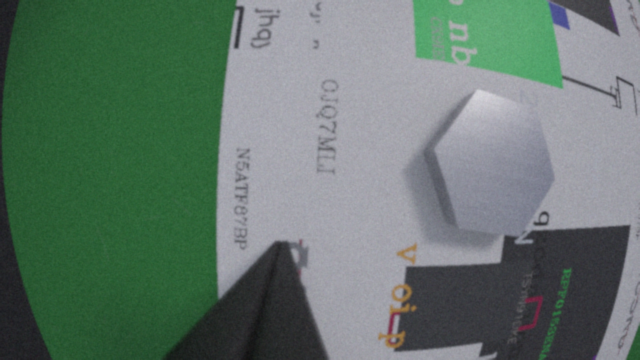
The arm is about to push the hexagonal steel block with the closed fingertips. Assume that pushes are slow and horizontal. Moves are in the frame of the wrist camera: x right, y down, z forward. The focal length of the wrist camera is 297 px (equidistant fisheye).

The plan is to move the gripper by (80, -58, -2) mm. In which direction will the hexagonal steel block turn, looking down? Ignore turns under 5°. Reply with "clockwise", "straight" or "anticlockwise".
clockwise

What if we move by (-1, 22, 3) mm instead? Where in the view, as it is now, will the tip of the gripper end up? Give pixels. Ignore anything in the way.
(282, 297)
